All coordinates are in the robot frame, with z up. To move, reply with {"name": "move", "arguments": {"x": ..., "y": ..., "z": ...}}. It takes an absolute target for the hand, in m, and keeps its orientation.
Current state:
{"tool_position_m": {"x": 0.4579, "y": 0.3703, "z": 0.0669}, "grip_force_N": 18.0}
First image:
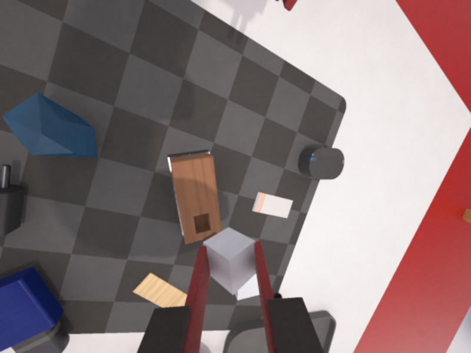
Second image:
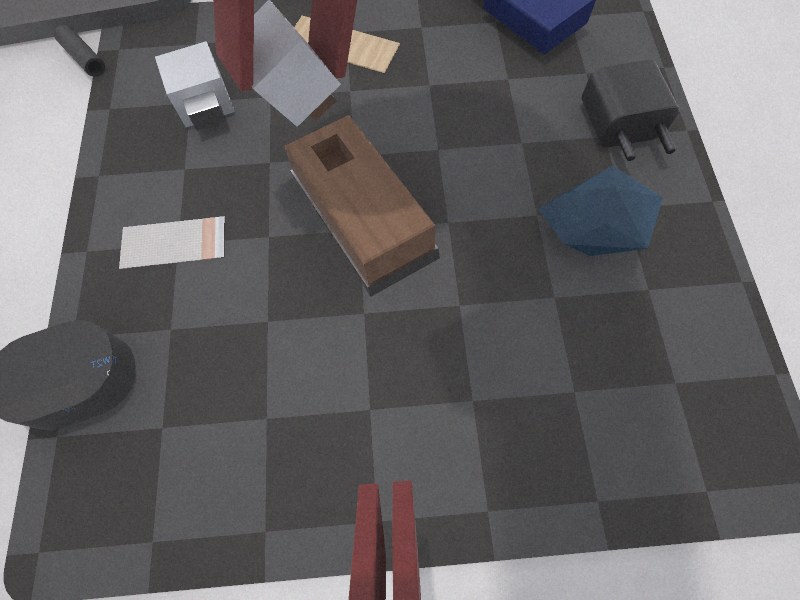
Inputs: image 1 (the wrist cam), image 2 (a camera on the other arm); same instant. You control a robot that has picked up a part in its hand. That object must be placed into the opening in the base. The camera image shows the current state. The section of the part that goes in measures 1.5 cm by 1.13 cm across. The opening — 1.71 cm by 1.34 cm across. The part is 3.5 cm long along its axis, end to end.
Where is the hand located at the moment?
{"x": 0.4579, "y": 0.3703, "z": 0.0669}
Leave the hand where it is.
{"name": "move", "arguments": {"x": 0.4579, "y": 0.3703, "z": 0.0669}}
